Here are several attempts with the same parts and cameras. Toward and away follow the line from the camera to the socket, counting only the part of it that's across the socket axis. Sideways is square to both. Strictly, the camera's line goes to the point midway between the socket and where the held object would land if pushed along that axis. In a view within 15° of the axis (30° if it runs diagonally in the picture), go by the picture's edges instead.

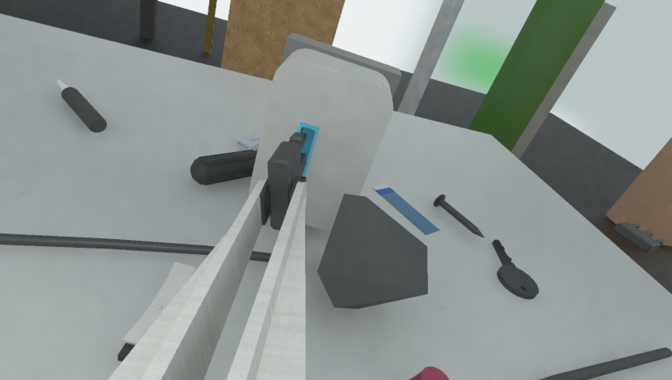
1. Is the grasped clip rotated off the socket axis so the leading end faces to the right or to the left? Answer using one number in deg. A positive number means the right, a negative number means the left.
+4
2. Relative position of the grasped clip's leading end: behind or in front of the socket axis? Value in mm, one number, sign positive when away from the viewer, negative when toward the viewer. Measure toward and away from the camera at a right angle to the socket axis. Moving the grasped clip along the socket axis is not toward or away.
+0.4
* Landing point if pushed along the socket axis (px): (301, 156)

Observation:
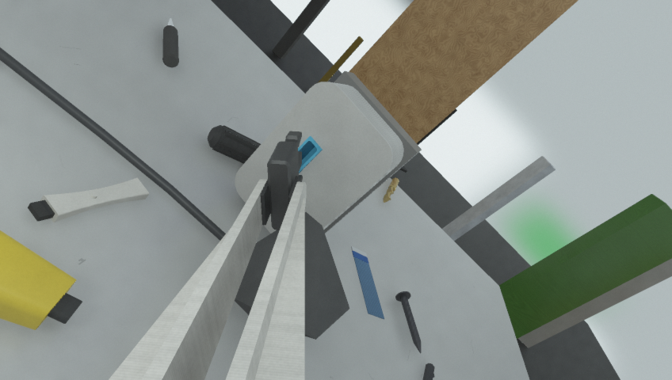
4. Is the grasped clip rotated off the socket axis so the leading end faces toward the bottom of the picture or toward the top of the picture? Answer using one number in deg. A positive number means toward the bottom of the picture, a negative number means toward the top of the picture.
-22
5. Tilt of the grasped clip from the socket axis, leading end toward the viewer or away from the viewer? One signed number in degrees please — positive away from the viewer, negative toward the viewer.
+11
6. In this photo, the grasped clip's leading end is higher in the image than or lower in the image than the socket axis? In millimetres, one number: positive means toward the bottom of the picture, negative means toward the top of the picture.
-3.4
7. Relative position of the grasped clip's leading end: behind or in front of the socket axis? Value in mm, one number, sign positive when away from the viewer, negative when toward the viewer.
-7.1
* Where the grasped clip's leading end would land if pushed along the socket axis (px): (305, 154)

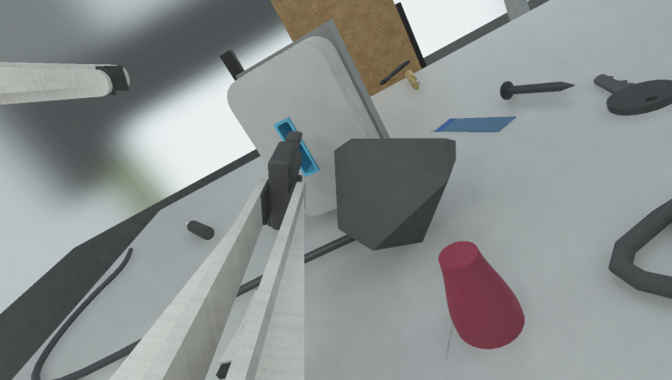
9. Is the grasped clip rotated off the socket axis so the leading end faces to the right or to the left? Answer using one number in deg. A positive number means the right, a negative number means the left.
-6
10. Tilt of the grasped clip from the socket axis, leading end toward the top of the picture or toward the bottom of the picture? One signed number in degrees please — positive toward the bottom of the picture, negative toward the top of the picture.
0
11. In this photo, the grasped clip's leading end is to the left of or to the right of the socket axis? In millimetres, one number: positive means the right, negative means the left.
+3.1
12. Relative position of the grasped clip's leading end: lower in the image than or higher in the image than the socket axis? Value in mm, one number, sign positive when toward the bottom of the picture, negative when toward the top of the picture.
-1.5
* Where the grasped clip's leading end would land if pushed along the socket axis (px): (302, 146)

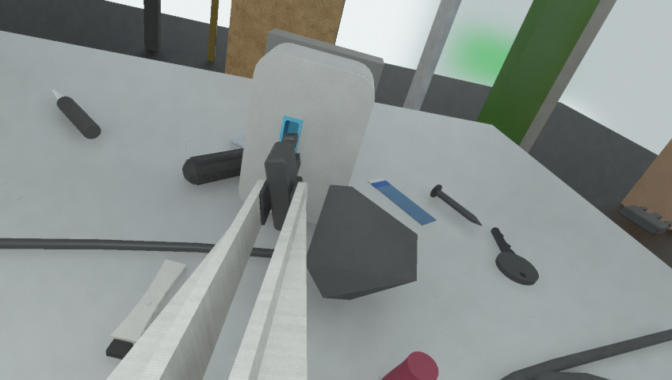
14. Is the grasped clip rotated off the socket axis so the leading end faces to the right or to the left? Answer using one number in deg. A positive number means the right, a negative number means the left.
0
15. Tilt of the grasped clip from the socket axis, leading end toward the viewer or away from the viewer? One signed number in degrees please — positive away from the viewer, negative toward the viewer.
+2
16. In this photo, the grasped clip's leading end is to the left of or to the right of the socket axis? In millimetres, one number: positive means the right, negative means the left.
+5.0
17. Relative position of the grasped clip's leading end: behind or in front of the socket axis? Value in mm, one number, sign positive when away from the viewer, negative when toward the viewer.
+1.2
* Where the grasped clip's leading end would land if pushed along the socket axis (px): (295, 155)

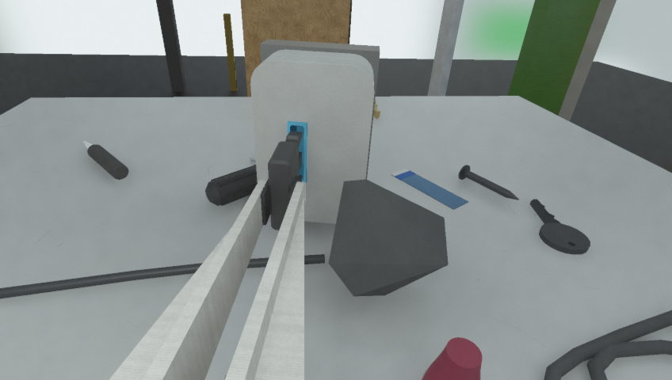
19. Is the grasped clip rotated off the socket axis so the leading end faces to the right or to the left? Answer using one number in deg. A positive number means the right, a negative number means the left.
0
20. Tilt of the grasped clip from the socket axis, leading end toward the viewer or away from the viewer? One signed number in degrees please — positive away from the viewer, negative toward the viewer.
0
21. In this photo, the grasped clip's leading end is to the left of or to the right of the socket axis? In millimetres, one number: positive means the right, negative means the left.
-0.1
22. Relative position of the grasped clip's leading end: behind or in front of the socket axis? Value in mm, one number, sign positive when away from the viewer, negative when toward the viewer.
+0.3
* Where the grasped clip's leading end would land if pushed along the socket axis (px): (296, 154)

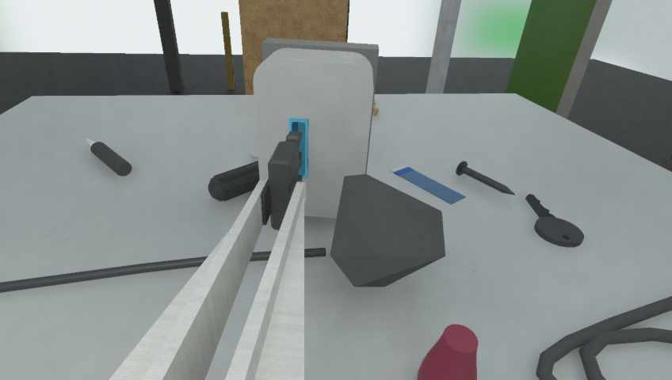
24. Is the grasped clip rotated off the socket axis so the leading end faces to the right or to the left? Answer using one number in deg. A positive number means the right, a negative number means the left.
0
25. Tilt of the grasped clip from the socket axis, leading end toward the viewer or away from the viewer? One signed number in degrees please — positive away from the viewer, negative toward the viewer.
0
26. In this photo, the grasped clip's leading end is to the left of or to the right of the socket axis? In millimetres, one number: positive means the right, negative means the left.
0.0
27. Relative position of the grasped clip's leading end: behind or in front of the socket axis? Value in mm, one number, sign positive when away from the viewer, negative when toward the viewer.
0.0
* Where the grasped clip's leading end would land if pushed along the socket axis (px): (298, 150)

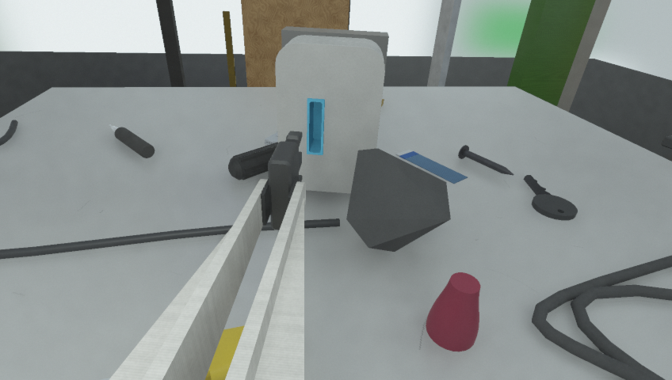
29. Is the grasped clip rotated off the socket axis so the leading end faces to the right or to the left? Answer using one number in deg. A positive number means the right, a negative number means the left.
0
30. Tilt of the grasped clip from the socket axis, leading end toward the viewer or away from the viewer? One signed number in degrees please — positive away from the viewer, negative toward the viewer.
0
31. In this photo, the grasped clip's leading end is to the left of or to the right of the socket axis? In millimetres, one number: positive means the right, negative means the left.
-4.4
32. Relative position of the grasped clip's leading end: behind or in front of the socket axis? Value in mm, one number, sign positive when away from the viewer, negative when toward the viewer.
+4.9
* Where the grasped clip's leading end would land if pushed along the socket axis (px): (304, 133)
